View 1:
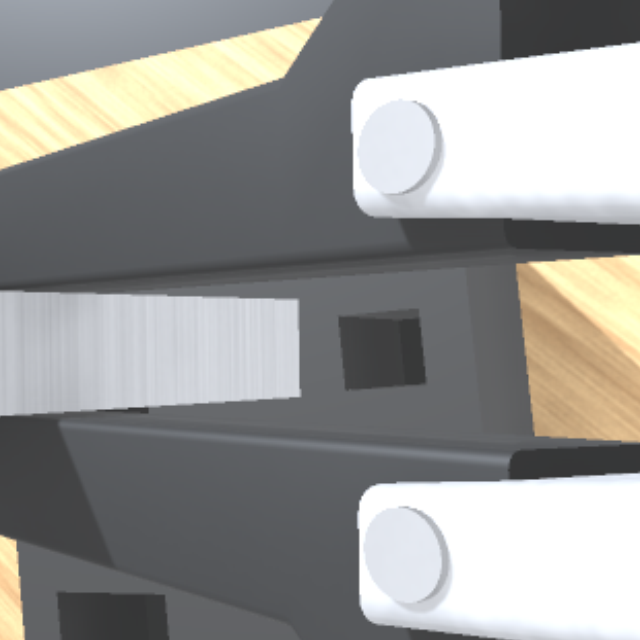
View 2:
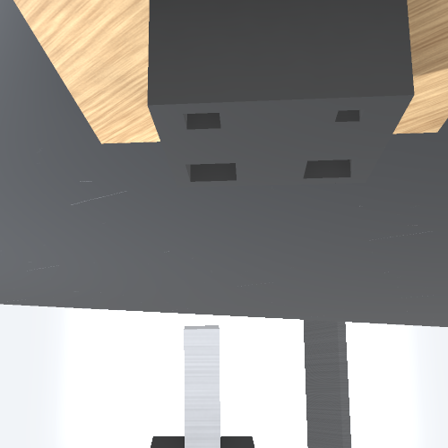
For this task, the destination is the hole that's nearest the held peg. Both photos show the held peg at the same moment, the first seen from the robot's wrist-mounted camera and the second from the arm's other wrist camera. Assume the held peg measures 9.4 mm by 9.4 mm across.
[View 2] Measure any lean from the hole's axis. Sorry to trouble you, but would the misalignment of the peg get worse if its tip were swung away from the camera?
No

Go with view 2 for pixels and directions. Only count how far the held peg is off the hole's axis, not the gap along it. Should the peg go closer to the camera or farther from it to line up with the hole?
Farther
